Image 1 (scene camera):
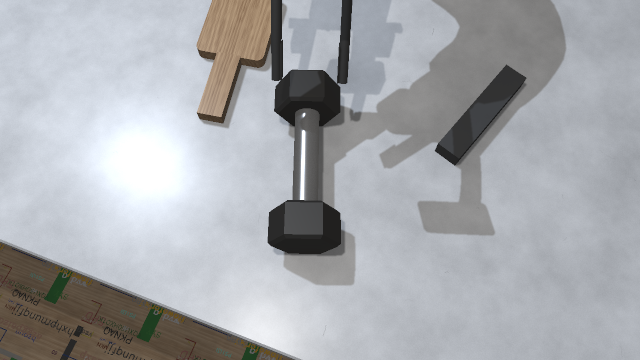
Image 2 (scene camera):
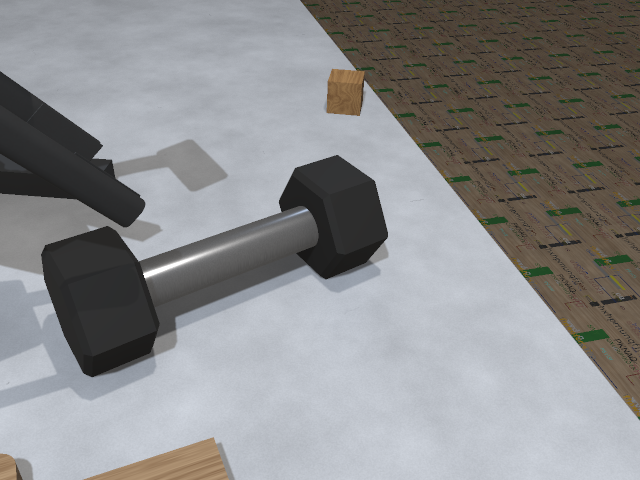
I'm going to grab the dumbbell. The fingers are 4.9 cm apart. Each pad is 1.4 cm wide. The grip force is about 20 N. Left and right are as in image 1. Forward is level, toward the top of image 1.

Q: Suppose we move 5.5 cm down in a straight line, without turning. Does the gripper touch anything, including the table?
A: Yes.
